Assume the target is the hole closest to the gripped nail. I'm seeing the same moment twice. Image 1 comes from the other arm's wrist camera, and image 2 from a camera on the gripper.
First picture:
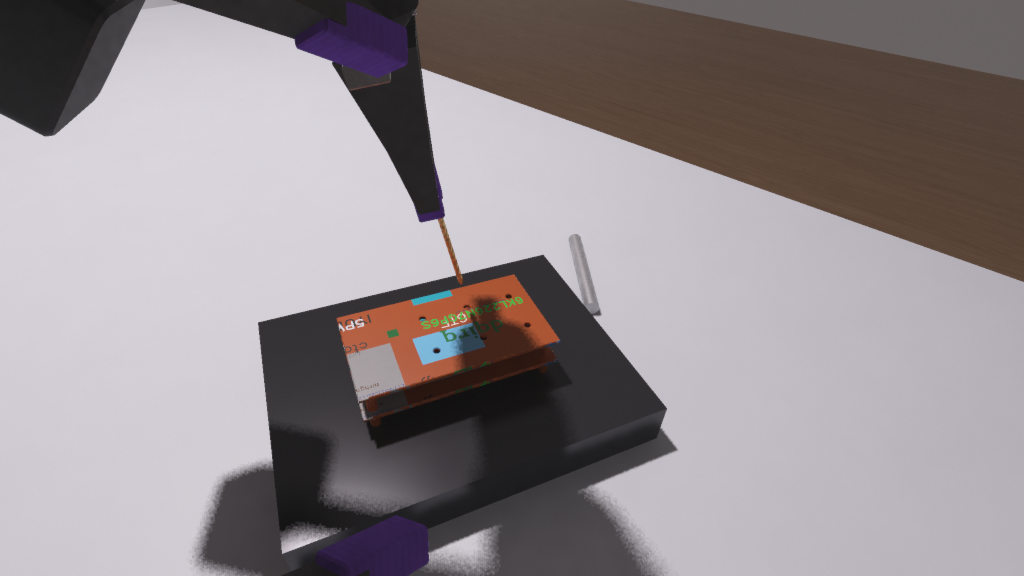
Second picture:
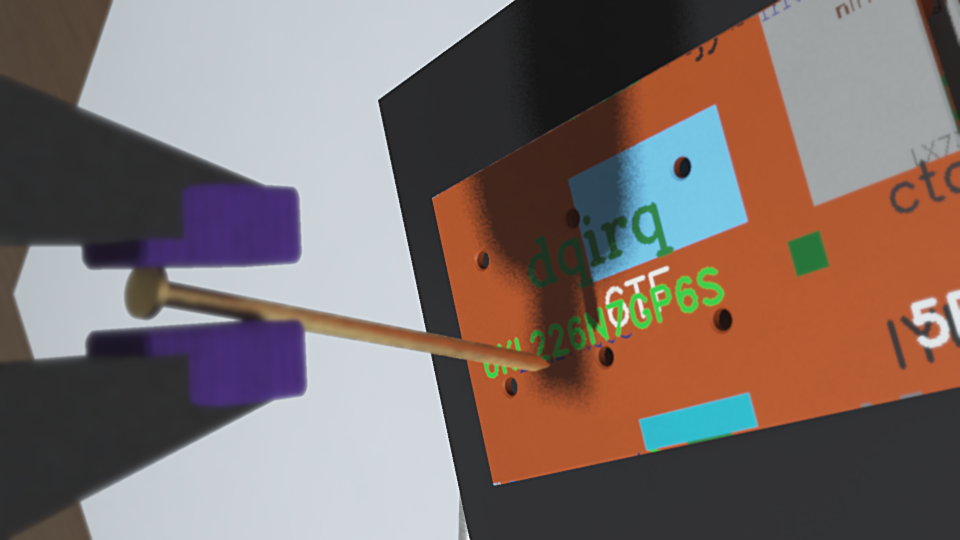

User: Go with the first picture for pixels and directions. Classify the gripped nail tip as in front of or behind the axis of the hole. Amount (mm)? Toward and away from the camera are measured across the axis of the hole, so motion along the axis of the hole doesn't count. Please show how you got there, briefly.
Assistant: The first picture: leading end at (462, 284), hole at (466, 306)
The second picture: leading end at (548, 365), hole at (604, 356)
Let g be the gap along the axis, d the offset away from the first picture's camera, and s the offset to the right in the first picture
s ≈ -2.2 mm
In the first picture it looks 11.5 mm out along the axis: 0.75 g + 0.67 d = 11.5
In the second picture it looks 0.2 mm across the axis (down is positive): 0.98 d - 0.19 s = 0.2
Solving: g = 15.5 mm, d = -0.2 mm
Answer: In front, 0.2 mm

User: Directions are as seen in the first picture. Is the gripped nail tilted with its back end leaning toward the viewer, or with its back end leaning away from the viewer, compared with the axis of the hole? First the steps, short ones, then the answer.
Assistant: Leading end at (462, 284)
30 mm back along its center line: (449, 246)
If it were straight, that would be at (460, 237)
The difference has a component of 7.5 px toward the viewer
At about 1.19 px/mm, that's 7.5 / 1.19 = 6.3 mm
Its back end leans asin(6.3 / 30) = 12° that way, so its leading end points away from the viewer
Answer: Toward

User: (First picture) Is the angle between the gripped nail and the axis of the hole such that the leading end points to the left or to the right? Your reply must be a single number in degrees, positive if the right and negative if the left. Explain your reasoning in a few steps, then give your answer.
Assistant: Leading end at (462, 284)
30 mm back along its center line: (449, 246)
If it were straight, that would be at (460, 237)
The difference has a component of 11.0 px to the left
At about 2.1 px/mm, that's 11.0 / 2.1 = 5.2 mm
Its back end leans asin(5.2 / 30) = 10° that way, so its leading end points to the right
Answer: +10
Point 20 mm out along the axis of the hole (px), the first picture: (466, 278)
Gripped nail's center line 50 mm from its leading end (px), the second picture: (317, 322)
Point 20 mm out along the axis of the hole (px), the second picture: (519, 367)
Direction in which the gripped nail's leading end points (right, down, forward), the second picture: [0.60, 0.17, 0.78]
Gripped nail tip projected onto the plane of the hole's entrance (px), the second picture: (614, 356)
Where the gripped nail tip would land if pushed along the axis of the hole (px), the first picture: (462, 307)
